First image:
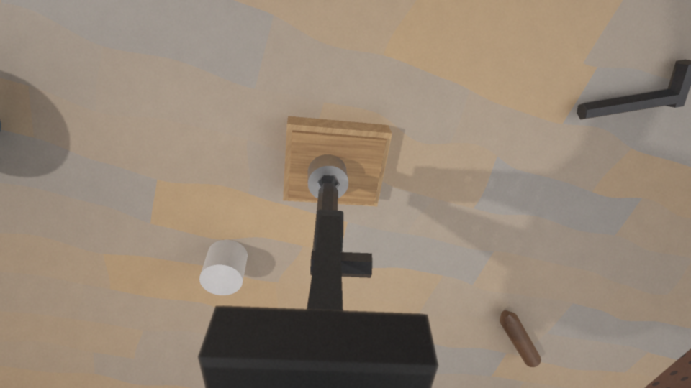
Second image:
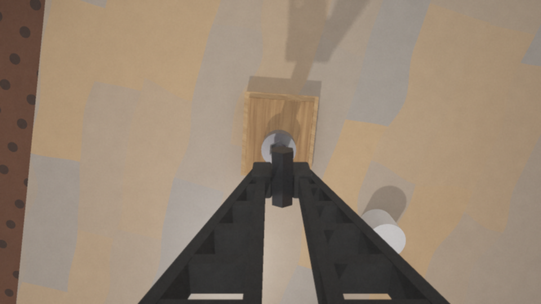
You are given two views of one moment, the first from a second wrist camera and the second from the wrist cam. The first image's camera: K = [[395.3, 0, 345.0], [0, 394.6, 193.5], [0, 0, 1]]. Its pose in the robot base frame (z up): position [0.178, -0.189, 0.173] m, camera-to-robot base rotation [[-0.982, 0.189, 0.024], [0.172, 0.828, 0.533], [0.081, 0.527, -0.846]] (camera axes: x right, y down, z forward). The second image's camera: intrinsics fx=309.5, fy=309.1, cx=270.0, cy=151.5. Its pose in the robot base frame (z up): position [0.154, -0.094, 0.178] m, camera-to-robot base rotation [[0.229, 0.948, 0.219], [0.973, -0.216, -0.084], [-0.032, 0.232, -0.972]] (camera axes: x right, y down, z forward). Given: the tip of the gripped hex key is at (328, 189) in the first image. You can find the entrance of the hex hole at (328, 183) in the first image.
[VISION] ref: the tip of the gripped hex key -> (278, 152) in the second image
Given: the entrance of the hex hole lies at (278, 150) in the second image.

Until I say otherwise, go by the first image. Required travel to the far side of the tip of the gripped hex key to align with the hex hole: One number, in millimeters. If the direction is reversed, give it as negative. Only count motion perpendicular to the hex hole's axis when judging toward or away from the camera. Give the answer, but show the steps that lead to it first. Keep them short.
The first image: leading end at (328, 189), hex hole at (328, 183)
The second image: leading end at (278, 152), hex hole at (278, 150)
Let g be the gap along the axis, d the offset away from the first image's camera, and s the offset to the right in the first image
s ≈ -0.1 mm
In the first image it looks 2.5 mm out along the axis: 0.51 g + 0.86 d = 2.5
In the second image it looks 0.1 mm across the axis (right is positive): 0.99 d - 0.13 s = 0.1
Solving: g = 4.8 mm, d = 0.1 mm
=> -0.1
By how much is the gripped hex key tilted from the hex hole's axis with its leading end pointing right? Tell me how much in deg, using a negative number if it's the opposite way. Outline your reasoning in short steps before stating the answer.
Leading end at (328, 189)
10 mm back along its center line: (327, 203)
If it were straight, that would be at (329, 202)
The difference has a component of 2.0 px left
At about 2.47 px/mm, that's 2.0 / 2.47 = 0.8 mm
Its rear end leans asin(0.8 / 10) = 5° that way, so its leading end points right
=> +5
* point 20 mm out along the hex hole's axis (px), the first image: (330, 209)
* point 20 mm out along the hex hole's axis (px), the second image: (278, 160)
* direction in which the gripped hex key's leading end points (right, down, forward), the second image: [0.00, -0.31, 0.95]
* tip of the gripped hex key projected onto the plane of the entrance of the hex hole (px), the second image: (278, 150)
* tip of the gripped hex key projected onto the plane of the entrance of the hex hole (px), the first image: (328, 183)
